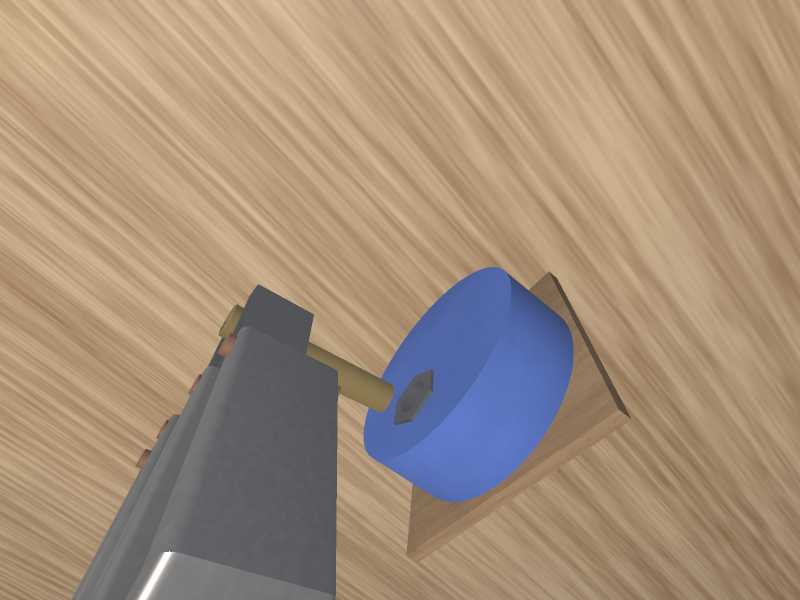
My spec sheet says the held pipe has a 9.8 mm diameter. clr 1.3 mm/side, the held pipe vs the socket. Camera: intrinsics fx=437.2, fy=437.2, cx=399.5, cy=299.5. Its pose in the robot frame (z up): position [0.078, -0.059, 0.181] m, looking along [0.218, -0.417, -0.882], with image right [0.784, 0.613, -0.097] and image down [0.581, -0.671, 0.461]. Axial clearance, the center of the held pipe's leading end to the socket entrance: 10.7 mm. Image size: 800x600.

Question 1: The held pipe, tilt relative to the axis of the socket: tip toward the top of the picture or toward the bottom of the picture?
Up
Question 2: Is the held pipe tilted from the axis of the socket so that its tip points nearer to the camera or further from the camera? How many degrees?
Further, 9°
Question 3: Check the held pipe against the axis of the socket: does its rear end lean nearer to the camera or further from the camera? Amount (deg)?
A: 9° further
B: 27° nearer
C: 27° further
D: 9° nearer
D
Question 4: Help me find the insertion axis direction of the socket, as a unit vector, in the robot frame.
[1.00, 0.00, 0.00]
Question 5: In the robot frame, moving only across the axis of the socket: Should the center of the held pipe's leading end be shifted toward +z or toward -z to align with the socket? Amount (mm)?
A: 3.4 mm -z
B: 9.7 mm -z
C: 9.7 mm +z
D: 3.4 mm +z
B
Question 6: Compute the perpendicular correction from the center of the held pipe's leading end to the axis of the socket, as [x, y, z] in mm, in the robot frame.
[0.0, -0.1, -9.7]
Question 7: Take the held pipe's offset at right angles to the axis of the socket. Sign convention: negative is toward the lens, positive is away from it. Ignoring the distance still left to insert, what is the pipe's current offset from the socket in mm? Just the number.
-7.9
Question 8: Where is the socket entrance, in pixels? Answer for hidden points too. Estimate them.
(412,396)
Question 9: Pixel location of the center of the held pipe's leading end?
(384,397)
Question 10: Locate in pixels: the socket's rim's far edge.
(407,392)
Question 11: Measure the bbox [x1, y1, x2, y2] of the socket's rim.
[401, 380, 423, 412]
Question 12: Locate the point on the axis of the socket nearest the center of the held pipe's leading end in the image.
(388,379)
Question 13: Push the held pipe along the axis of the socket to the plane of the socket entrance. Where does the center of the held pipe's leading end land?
(410,415)
